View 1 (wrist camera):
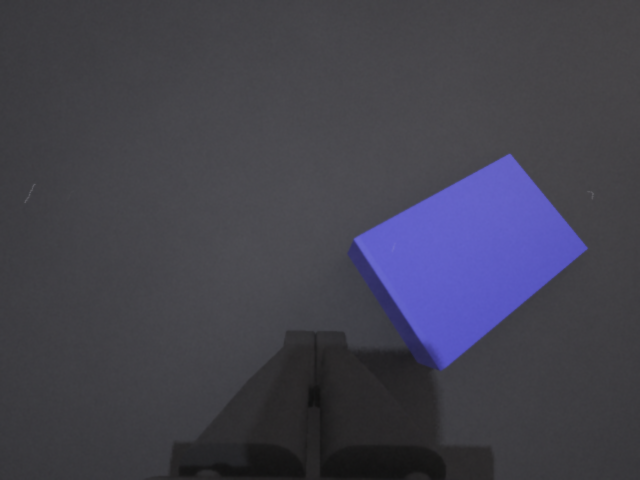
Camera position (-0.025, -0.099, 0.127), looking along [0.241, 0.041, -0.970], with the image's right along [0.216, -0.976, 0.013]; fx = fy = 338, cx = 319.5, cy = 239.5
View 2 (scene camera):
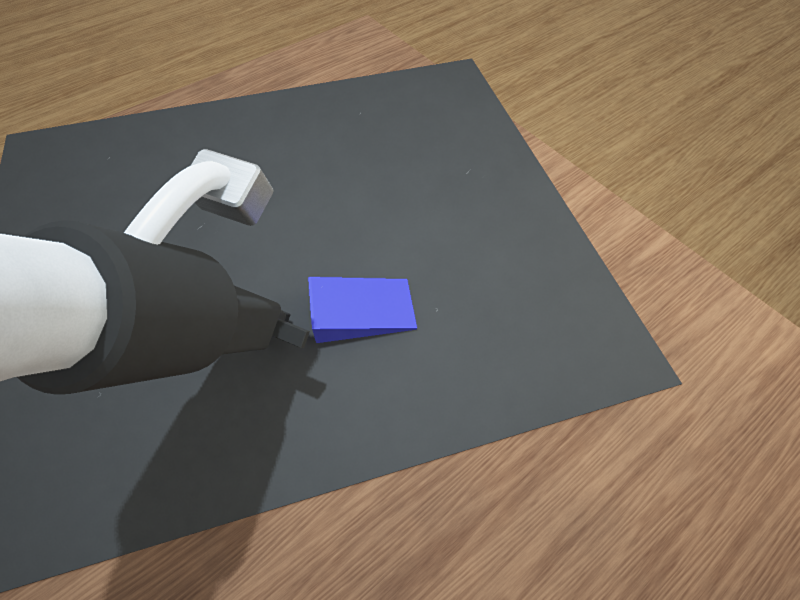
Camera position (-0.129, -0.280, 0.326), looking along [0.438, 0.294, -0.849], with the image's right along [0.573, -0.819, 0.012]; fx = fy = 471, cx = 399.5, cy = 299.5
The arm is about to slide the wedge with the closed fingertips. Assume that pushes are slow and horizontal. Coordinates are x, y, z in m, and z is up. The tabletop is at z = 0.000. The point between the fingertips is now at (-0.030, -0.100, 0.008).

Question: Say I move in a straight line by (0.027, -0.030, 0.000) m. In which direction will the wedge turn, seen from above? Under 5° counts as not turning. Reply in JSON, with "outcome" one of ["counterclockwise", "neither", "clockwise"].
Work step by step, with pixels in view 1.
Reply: The push goes from (315, 339) to (415, 282).
In view 1, it goes mostly right.
The center of mass is at (452, 261).
The push's line passes through the center of mass.
Pushing right, through the center of mass, slides it with almost no turn.
Answer: {"outcome": "neither"}

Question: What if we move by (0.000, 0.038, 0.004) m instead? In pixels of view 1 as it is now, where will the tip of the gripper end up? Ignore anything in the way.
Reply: (203, 314)

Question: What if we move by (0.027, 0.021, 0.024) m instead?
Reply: (266, 234)

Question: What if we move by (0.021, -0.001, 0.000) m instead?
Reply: (330, 279)
